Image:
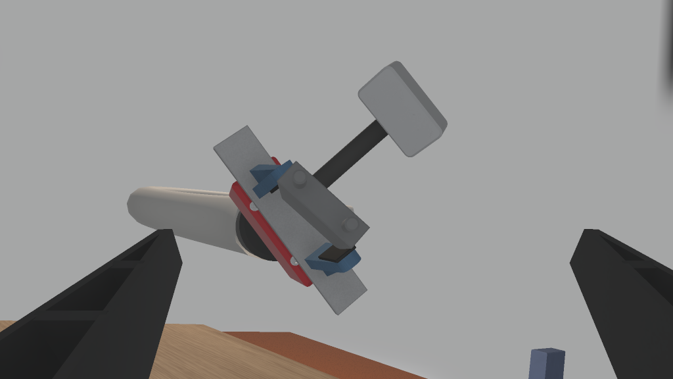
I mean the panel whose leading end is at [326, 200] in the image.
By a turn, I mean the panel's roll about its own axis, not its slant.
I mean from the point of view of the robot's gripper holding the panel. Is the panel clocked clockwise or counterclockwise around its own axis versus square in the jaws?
clockwise

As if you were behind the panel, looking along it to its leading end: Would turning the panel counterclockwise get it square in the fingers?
yes

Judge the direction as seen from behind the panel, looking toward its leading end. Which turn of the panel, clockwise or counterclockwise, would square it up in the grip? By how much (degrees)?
counterclockwise, 11 degrees
